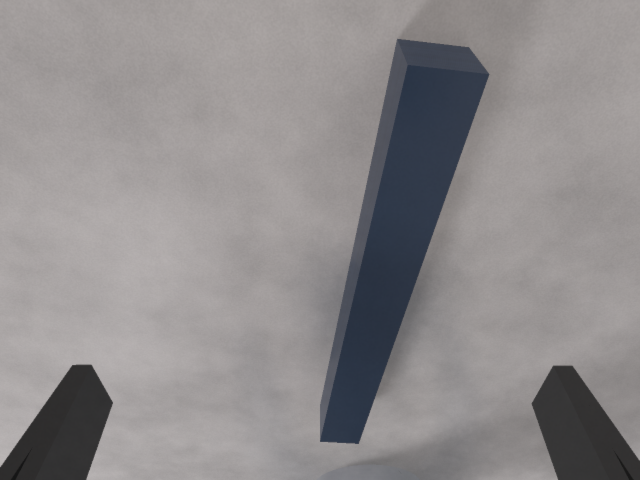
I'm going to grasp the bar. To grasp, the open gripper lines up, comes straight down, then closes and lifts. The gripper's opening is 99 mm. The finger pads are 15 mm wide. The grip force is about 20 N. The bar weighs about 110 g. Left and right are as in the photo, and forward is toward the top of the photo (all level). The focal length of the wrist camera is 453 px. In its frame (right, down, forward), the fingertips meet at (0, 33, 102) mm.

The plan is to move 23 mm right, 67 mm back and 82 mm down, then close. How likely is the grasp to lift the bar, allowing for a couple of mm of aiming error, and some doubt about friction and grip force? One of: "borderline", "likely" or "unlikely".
likely

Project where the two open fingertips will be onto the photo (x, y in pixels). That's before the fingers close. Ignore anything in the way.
(263, 305) and (479, 305)

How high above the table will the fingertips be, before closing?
13 mm
